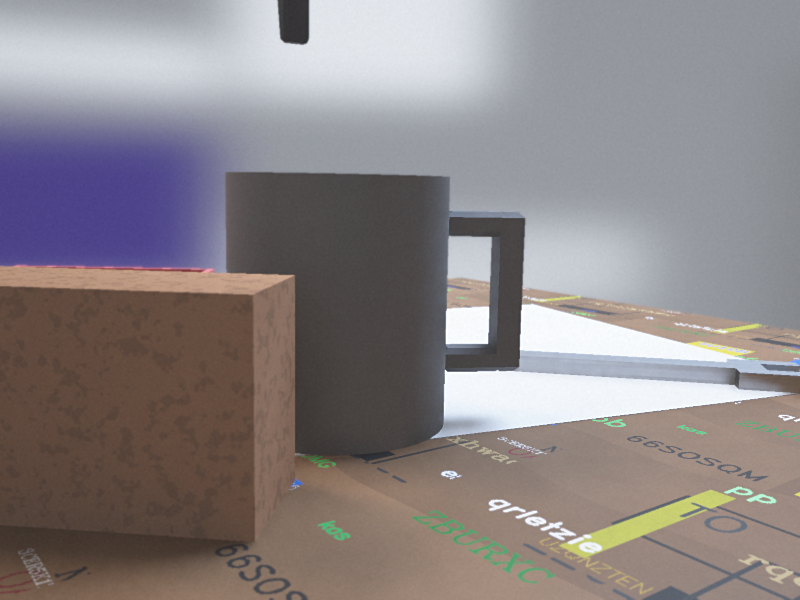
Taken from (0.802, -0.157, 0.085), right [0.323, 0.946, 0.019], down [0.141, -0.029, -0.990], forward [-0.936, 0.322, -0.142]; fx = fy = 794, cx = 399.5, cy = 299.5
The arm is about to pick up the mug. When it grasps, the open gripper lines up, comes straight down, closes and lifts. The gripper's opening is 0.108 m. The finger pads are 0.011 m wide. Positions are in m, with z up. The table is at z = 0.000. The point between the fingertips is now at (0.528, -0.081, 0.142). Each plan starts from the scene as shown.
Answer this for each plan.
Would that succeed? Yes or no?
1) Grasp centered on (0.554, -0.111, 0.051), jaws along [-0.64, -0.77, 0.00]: No
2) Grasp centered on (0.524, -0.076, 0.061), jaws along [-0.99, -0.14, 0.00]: Yes
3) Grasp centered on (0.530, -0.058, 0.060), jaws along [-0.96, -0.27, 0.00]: Yes
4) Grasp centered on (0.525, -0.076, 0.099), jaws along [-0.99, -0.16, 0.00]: No
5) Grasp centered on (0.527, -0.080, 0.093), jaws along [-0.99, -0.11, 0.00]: No
